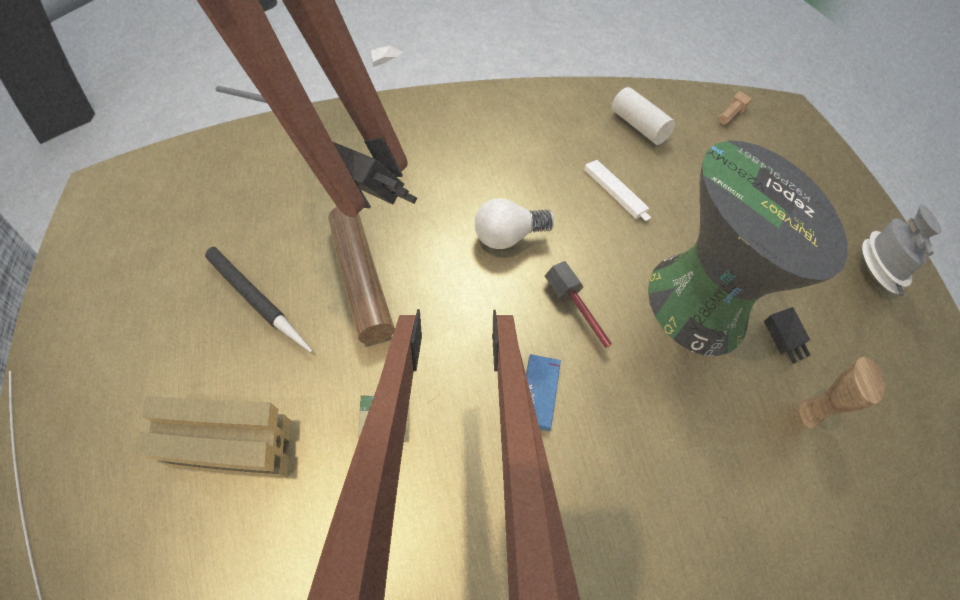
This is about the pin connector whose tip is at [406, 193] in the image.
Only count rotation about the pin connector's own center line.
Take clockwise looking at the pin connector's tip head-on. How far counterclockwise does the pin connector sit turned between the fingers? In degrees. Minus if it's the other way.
30

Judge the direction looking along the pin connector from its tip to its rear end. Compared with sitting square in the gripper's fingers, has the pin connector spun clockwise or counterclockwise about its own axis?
Counterclockwise

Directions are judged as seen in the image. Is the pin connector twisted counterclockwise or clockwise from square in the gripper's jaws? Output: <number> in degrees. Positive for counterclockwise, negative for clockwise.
30
